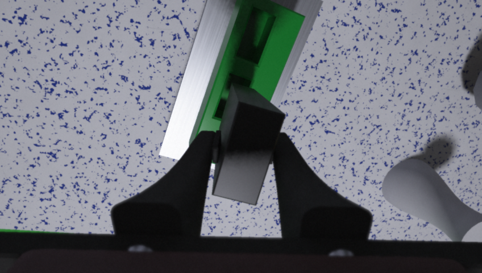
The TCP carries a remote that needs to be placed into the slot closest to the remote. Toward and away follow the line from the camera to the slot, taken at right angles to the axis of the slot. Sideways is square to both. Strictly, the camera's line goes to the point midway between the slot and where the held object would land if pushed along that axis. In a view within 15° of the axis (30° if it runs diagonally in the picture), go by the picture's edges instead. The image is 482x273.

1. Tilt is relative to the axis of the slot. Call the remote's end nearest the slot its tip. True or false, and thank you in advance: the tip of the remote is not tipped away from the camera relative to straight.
False
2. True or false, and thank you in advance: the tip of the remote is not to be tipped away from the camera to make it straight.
True
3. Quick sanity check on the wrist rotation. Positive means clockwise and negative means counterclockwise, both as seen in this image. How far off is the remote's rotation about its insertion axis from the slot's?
-4°
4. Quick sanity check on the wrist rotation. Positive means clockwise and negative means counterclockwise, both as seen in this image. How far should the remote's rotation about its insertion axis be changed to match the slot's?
4°
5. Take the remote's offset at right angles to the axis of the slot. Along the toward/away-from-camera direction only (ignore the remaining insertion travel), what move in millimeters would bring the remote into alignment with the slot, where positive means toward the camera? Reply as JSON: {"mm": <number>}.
{"mm": 2.9}
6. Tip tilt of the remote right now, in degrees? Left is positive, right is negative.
-2°
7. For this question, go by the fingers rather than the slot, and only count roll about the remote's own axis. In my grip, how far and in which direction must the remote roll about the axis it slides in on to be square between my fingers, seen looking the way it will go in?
15° counterclockwise
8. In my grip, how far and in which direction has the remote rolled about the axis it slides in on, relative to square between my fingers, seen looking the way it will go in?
15° clockwise
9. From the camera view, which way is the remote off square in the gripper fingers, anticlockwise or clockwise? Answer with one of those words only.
clockwise
